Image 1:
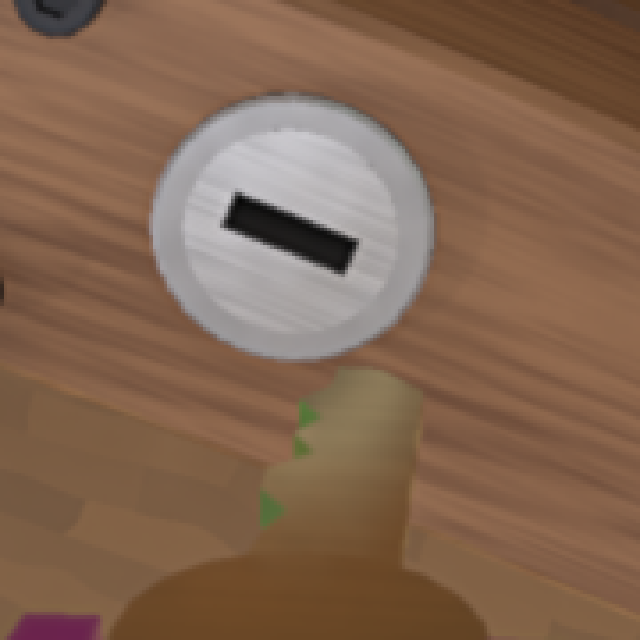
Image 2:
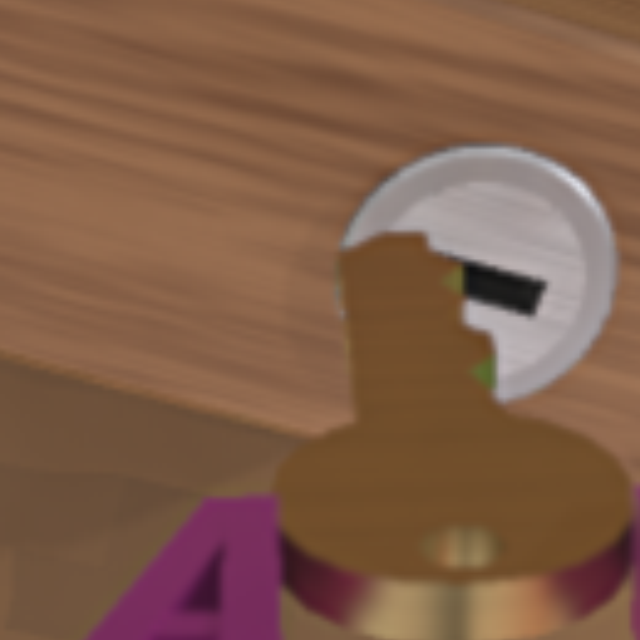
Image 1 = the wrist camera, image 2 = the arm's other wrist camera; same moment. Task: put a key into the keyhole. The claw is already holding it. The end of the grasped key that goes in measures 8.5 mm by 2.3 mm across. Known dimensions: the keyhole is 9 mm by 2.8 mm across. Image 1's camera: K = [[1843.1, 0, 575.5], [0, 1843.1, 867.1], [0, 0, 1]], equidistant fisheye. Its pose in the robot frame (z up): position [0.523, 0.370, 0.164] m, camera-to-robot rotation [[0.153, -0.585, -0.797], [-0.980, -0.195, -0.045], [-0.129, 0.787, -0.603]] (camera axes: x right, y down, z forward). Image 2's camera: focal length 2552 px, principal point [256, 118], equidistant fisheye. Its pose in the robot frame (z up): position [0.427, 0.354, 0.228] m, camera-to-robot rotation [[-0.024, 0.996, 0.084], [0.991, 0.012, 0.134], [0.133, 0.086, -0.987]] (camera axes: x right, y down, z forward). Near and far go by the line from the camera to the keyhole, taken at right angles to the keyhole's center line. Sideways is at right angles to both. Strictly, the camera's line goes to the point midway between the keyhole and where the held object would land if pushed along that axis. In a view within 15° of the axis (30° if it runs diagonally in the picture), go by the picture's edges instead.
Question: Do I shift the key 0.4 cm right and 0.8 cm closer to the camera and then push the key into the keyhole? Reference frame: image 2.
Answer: Not yet. That move goes the wrong way. Turn the key 19 deg clockwise, as seen from its rear end. Move the key 0.4 cm right and 0.8 cm farther from the camera. Then guide it straight in.
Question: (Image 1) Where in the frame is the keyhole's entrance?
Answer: [290, 233]
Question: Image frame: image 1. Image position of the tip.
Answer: [358, 384]
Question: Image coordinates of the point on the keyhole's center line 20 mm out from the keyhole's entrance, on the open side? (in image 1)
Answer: [236, 345]
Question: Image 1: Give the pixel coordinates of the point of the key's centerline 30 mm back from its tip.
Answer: [308, 624]
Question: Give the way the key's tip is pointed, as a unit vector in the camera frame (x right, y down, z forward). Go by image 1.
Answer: [-0.02, -0.62, 0.79]
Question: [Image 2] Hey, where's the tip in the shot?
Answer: [403, 247]
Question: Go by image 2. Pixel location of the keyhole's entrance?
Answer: [478, 282]
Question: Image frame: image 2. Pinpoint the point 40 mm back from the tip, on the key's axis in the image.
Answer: [461, 574]
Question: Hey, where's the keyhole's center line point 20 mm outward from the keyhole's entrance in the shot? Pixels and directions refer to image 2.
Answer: [522, 416]
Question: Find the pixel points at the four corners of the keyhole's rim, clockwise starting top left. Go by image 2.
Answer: [422, 246], [548, 281], [533, 318], [408, 283]
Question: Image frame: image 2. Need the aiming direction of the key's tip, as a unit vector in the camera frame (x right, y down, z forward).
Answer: [-0.02, -0.35, 0.94]
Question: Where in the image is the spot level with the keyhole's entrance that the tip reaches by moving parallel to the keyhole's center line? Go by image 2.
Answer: [389, 193]
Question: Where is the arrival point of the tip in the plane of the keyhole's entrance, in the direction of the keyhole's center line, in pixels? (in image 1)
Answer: [374, 331]
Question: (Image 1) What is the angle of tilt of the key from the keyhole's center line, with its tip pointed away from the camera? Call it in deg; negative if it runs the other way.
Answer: 1
